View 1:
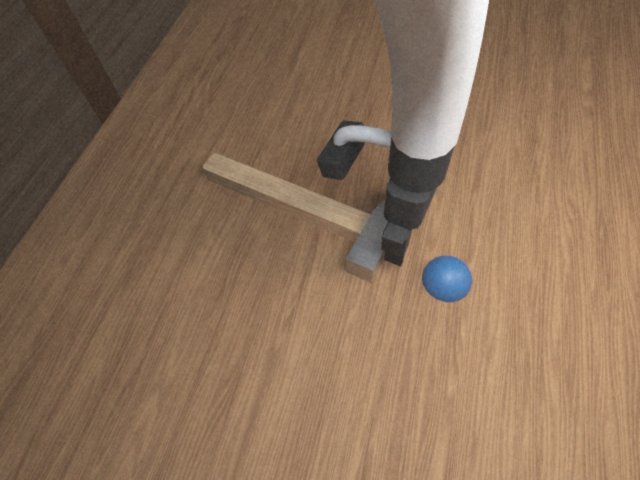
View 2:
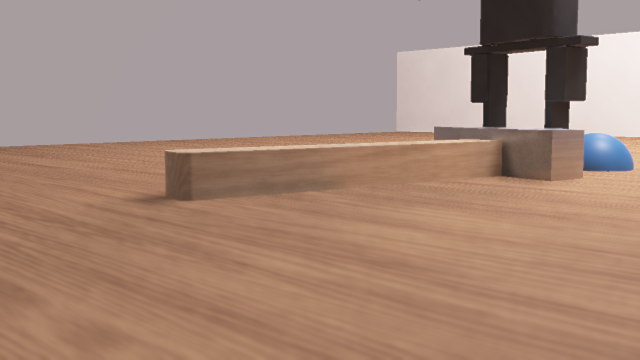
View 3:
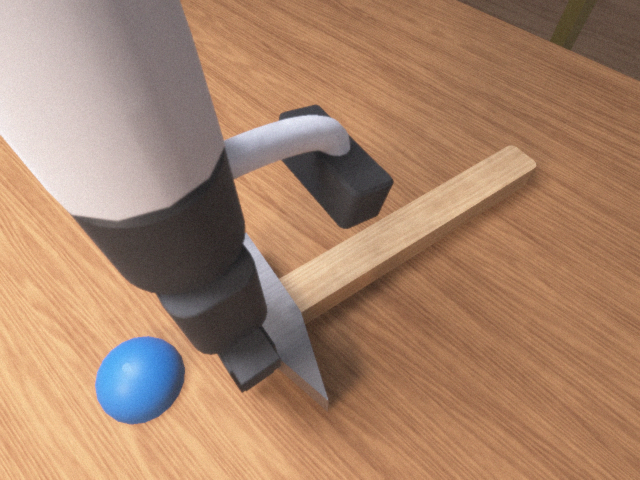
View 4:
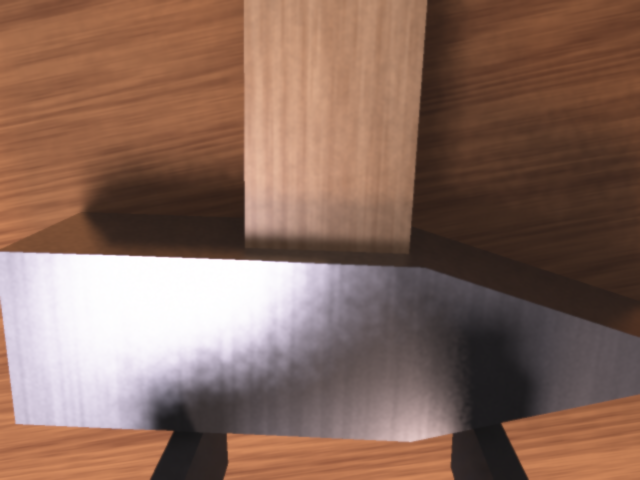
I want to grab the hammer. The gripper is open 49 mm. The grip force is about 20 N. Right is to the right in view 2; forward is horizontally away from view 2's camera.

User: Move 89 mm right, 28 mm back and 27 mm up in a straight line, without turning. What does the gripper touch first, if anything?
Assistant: Nothing
